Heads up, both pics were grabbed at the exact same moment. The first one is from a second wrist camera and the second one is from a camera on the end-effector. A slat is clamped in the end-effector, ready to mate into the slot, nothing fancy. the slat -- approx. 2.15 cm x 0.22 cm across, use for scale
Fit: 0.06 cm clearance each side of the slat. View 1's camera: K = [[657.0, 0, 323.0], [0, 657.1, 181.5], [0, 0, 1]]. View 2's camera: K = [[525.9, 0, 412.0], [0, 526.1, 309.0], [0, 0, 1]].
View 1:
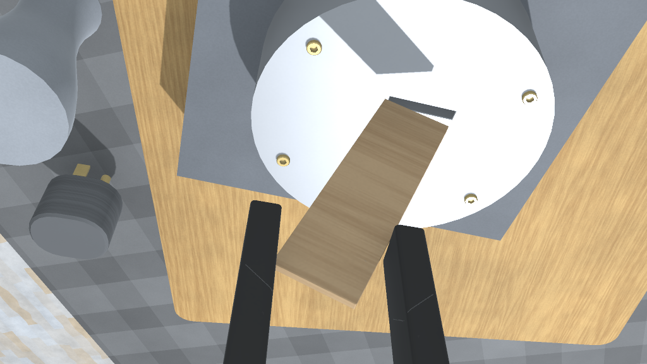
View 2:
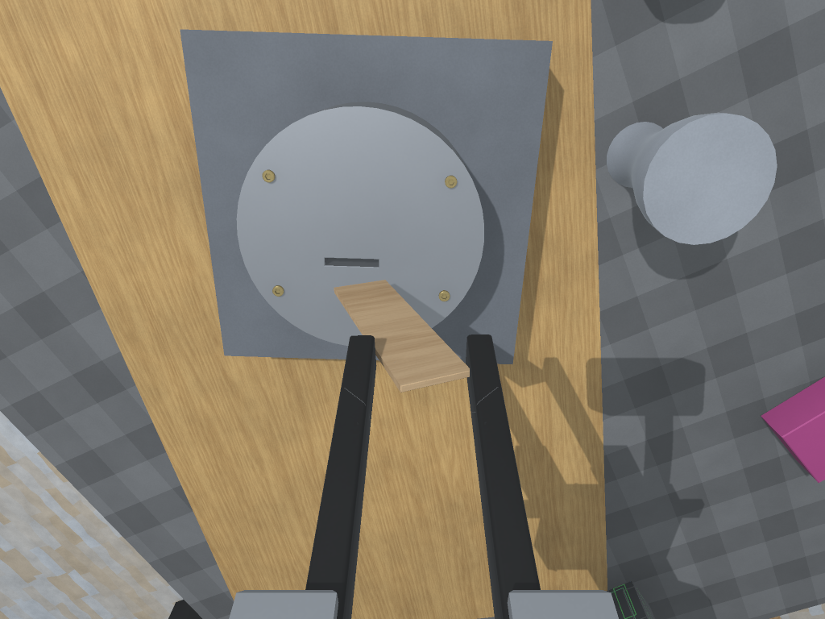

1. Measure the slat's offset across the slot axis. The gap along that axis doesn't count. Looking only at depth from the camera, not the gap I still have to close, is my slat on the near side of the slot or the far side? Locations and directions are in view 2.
It's on the far side.
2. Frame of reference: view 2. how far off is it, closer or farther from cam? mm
farther, 4.0 mm
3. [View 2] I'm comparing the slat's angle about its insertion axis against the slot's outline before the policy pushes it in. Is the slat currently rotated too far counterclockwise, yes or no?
Yes.
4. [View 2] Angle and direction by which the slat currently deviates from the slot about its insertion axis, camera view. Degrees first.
2° counterclockwise
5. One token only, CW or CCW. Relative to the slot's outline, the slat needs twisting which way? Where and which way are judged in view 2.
CW
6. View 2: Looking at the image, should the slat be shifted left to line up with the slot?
Yes
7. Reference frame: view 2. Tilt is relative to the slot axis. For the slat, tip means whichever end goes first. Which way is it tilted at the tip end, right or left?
left
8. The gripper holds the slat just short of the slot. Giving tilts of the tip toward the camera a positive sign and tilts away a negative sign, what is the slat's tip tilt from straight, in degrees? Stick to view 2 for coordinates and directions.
-7°
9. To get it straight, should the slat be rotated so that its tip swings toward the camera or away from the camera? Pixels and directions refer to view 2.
Toward the camera
